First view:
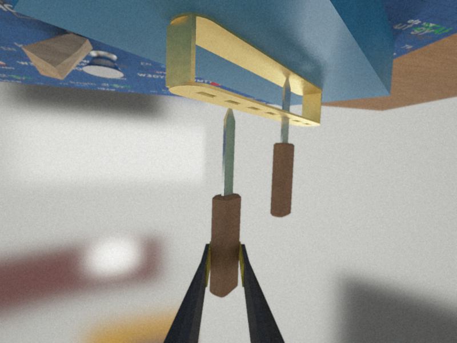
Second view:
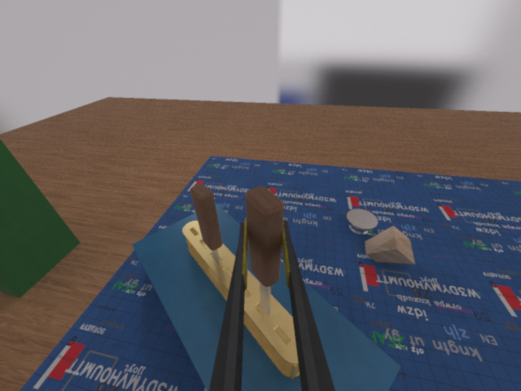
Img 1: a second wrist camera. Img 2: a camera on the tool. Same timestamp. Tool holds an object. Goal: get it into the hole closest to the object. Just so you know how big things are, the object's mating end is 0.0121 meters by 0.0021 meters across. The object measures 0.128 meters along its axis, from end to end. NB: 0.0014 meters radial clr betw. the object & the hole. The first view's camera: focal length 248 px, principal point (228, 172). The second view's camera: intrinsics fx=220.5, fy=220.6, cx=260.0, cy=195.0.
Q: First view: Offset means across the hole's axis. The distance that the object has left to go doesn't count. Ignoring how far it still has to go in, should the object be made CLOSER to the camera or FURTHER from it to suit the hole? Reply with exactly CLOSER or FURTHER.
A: FURTHER
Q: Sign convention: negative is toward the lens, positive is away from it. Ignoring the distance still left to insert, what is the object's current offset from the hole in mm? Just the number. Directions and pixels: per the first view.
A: -4
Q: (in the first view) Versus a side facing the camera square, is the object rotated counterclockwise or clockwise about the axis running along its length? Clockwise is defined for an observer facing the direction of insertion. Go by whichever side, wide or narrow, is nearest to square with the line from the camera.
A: Counterclockwise
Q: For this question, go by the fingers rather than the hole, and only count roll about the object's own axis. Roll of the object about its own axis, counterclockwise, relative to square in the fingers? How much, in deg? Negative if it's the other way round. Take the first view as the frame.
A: 32
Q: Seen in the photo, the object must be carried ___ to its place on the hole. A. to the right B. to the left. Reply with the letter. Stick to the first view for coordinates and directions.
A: A
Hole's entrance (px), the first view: (234, 102)
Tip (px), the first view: (230, 108)
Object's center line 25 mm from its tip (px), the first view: (228, 145)
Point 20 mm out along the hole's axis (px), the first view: (233, 131)
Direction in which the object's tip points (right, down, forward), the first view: [0.03, -1.00, -0.07]
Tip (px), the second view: (265, 312)
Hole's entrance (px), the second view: (262, 310)
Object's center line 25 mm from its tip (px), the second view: (265, 297)
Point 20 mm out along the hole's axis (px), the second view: (261, 299)
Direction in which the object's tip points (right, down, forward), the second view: [0.02, 0.79, 0.61]
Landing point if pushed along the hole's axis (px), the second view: (265, 314)
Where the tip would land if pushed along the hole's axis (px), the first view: (230, 101)
